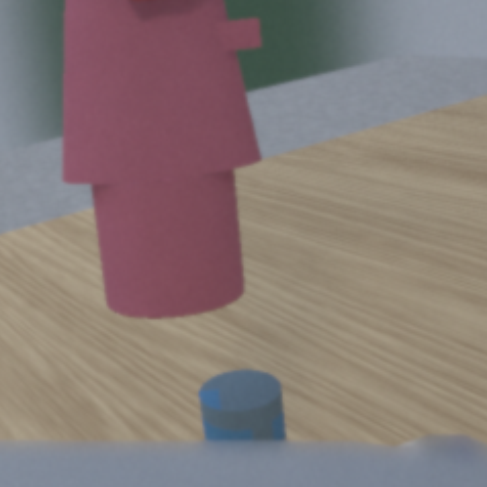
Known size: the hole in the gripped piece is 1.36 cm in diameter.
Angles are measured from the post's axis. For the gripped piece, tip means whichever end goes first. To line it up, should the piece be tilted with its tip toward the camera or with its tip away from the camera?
Tilt it 6° with its tip away from the camera.

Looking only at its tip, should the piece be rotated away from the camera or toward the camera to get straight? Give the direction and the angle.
Away from the camera, 6°

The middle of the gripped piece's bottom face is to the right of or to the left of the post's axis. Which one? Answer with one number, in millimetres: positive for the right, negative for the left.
-8.0

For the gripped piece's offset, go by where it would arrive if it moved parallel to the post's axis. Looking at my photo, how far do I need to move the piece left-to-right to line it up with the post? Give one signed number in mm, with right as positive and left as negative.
+8.0 mm

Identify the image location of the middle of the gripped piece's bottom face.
[175, 296]

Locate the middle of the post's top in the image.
[239, 389]

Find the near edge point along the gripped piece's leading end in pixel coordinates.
[176, 318]

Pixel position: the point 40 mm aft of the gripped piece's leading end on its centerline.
[145, 27]

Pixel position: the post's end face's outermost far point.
[236, 370]

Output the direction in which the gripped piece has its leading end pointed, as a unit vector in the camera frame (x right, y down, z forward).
[0.11, 0.97, 0.23]

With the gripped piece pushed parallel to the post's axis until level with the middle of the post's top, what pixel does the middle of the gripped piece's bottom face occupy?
[190, 400]

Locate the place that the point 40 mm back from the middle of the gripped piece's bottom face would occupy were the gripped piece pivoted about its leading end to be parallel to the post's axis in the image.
[137, 29]

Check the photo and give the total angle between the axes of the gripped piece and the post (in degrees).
6°
